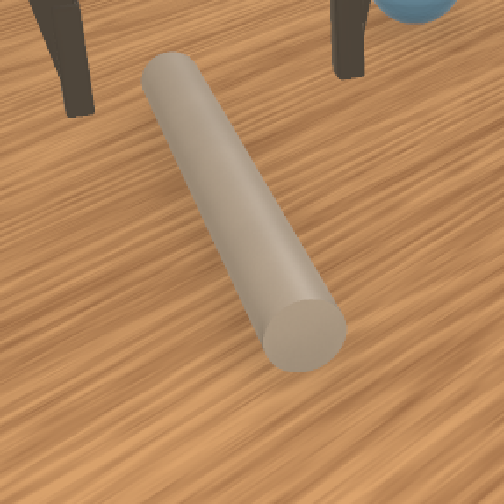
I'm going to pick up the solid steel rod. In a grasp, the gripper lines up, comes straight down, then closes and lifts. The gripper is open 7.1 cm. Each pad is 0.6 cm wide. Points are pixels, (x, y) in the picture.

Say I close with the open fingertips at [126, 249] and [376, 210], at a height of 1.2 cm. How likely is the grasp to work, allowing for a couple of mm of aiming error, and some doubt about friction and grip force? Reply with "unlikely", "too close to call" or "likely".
too close to call
